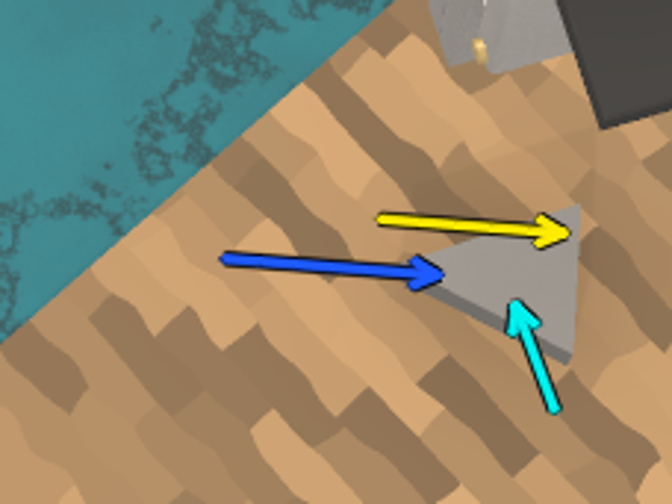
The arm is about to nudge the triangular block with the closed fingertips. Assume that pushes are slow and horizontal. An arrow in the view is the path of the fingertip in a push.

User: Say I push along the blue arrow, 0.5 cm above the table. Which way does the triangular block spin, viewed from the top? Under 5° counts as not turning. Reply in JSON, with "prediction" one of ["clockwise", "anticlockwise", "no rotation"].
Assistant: {"prediction": "no rotation"}
